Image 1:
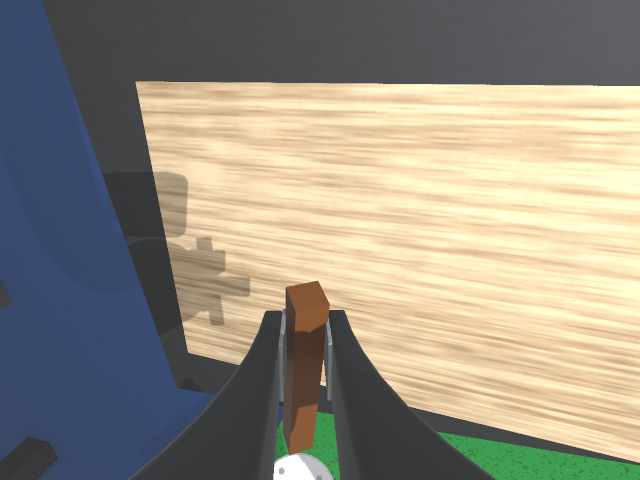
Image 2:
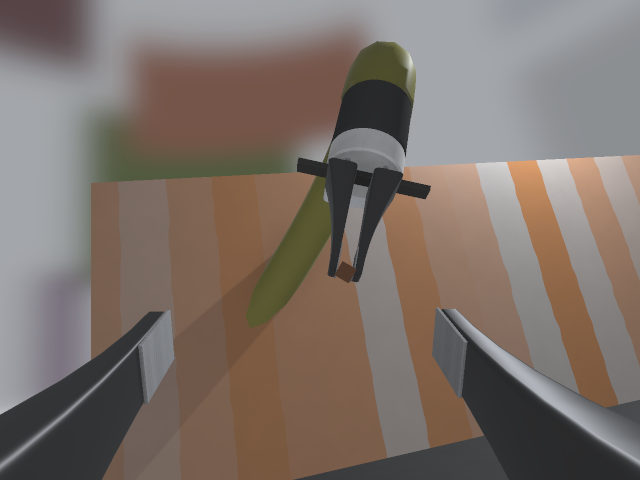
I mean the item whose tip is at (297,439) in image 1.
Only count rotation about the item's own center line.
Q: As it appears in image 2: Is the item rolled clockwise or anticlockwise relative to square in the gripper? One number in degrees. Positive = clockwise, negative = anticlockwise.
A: 18

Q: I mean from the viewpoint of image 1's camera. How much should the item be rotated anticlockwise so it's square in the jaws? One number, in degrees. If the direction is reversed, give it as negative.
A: -18

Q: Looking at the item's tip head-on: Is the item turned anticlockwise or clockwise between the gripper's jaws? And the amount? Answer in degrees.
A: 18° clockwise

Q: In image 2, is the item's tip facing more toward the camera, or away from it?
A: toward

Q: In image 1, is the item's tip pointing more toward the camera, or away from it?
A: away
